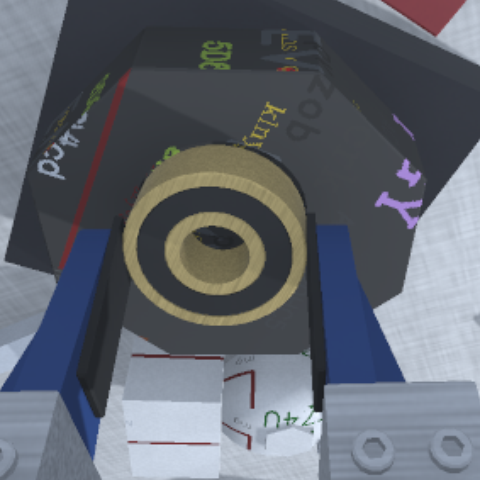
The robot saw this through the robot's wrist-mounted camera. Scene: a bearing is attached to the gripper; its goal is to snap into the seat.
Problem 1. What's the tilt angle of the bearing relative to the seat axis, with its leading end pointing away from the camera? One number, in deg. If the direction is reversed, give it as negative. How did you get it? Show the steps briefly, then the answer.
If it were straight, the bearing would be seen about 41° from end-on
It's seen about 32° from end-on
Its tail end leans 41 - 32 = 9° nearer to the camera, so its leading end points further from the camera
Answer: 9
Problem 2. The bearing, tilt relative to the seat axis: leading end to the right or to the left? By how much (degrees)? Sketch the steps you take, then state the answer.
Leading end at (221, 222)
10 mm back along its center line: (214, 256)
If it were straight, that would be at (217, 264)
The difference has a component of 3.4 px to the left
At about 6.48 px/mm, that's 3.4 / 6.48 = 0.5 mm
Its tail end leans asin(0.5 / 10) = 3° that way, so its leading end points to the right
Answer: right, 3°
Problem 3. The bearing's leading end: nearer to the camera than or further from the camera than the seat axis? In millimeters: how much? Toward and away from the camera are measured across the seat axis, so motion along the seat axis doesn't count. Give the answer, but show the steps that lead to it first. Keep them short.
Leading end at (221, 222), seat at (222, 212)
Gap along the axis ≈ 2.6 mm
Pushed straight in, it lands at (222, 213)
Its miss has a component of 0.5 px further from the camera
Scale that way ≈ 4.49 px/mm
Offset = 0.5 / 4.49 = 0.1 mm
Answer: further, 0.1 mm
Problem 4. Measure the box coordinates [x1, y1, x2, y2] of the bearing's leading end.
[136, 145, 305, 290]
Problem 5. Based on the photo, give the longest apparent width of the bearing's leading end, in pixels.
170 px
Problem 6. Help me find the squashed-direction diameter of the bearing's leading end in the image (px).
144 px
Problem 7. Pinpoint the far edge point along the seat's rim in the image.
(216, 272)
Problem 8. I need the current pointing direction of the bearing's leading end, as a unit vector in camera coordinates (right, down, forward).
[0.00, -0.50, 0.86]
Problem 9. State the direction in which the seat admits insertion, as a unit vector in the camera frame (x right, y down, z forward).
[-0.03, -0.64, 0.77]
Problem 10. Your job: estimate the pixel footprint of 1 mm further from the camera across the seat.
4.5
